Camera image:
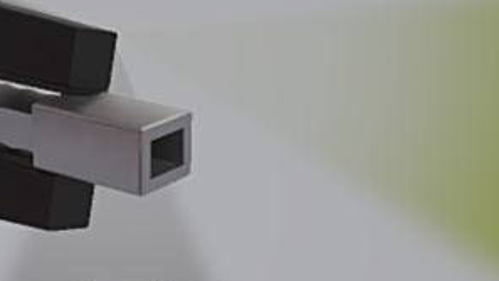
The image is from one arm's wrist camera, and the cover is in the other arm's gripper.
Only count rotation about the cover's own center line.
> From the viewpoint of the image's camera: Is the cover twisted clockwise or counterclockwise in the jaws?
counterclockwise
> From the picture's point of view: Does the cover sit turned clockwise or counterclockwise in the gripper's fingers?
counterclockwise
